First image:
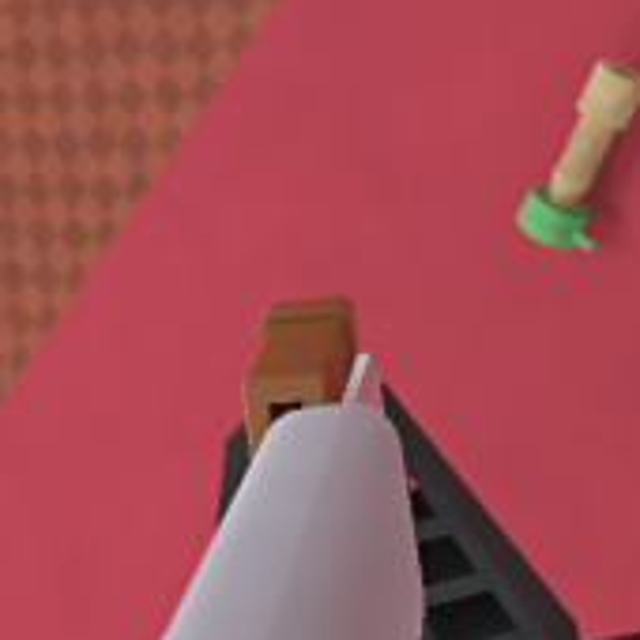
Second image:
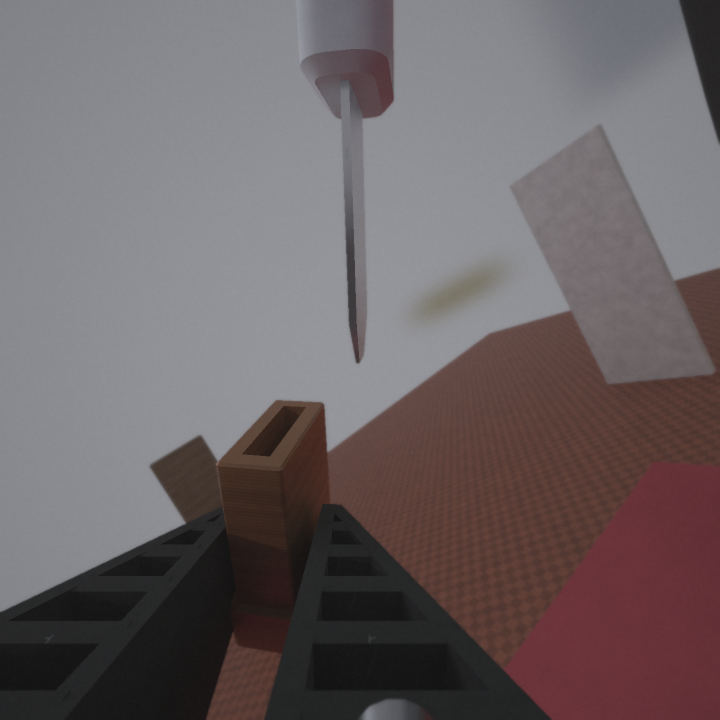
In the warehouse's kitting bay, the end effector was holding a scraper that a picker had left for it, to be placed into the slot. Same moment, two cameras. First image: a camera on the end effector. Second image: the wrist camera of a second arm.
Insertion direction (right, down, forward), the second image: [0.03, 0.95, 0.31]
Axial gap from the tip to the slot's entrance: 9.5 mm
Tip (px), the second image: x=360, y=358
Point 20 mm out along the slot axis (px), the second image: x=266, y=317
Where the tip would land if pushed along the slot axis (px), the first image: x=382, y=374
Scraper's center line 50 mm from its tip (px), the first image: x=339, y=542
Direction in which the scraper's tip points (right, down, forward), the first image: [0.02, -0.18, 0.98]
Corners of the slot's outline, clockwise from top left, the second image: x=283, y=405, x=306, y=407, x=269, y=456, x=241, y=454

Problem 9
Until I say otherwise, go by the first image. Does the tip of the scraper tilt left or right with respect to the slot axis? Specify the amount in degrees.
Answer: Right, 2°

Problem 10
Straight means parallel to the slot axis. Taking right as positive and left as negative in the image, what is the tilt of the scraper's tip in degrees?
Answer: 2°
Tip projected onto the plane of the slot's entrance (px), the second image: x=361, y=404
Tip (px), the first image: x=378, y=397

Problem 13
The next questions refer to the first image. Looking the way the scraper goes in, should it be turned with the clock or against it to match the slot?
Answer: With it

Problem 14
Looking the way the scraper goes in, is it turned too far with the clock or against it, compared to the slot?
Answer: Against it
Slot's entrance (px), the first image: x=293, y=469
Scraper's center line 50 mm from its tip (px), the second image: x=351, y=60

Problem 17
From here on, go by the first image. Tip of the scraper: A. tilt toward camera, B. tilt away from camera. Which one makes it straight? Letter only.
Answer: A

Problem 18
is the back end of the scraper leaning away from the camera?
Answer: no
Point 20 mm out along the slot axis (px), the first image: x=275, y=530
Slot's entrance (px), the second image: x=277, y=428

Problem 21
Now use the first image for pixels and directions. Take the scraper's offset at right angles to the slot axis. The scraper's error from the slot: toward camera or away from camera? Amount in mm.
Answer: Toward camera, 15.6 mm.

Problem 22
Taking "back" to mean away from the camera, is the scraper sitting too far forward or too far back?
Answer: too far forward
